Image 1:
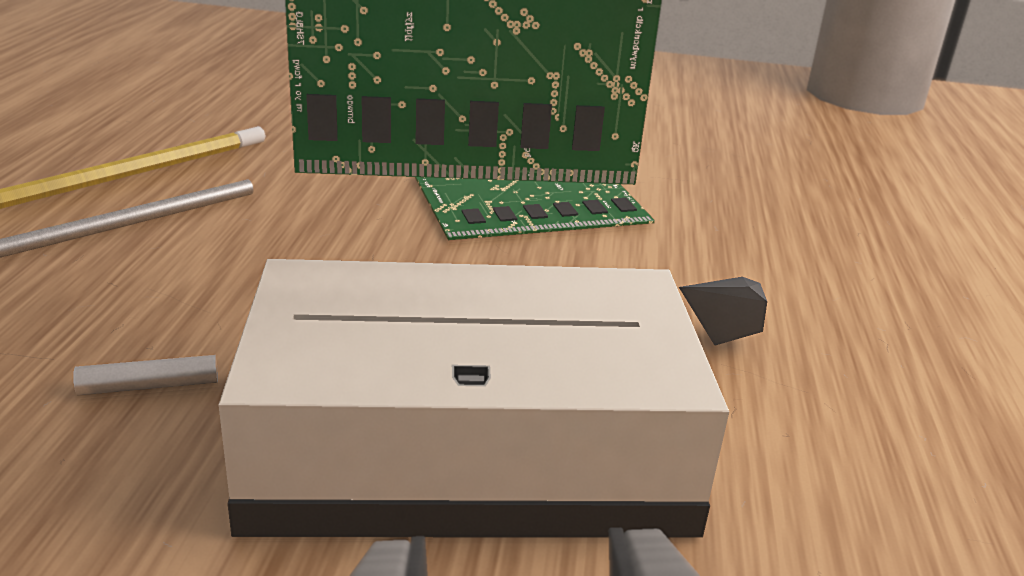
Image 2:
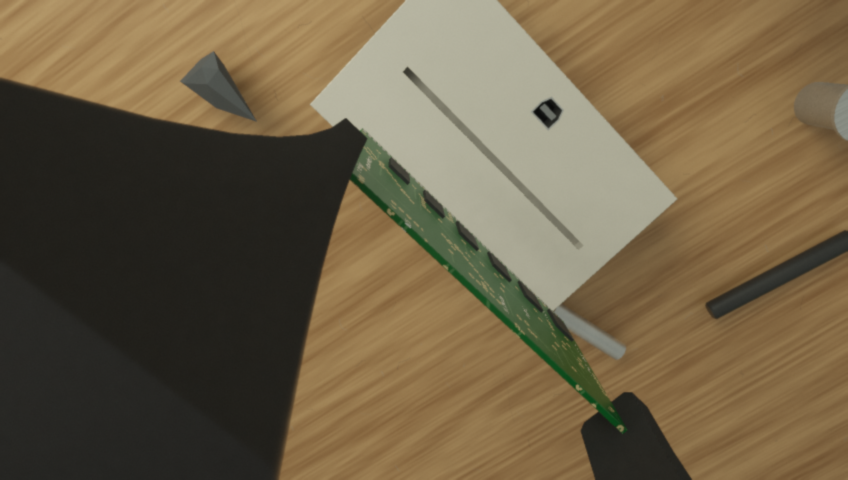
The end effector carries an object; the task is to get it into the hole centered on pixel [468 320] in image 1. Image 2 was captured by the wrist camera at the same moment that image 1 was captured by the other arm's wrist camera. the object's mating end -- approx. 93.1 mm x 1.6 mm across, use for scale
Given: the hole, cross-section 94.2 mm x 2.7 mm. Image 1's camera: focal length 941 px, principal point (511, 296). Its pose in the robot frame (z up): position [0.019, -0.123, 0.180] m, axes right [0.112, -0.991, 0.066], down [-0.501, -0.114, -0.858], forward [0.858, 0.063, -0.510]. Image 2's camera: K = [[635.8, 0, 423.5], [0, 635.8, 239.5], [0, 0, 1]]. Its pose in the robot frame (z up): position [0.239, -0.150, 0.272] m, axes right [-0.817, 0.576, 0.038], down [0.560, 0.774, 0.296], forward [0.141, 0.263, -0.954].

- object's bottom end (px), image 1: (467, 178)
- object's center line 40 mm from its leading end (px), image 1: (474, 31)
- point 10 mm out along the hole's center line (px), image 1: (470, 289)
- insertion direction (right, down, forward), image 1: [-0.07, 0.86, 0.51]
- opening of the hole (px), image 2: (497, 162)
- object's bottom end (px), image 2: (466, 230)
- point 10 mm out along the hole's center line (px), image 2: (501, 167)
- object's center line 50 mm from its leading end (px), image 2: (486, 287)
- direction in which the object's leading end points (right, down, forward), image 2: [-0.04, -0.30, 0.95]
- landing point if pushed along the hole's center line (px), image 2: (457, 206)
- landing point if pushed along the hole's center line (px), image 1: (462, 281)
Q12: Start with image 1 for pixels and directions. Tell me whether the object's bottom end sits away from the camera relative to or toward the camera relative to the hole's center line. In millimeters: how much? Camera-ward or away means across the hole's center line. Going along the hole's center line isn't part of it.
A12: away, 21.5 mm
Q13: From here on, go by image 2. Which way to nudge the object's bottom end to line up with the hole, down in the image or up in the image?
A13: up
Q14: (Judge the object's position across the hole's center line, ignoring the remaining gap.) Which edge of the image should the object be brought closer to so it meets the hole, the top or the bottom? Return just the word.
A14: top
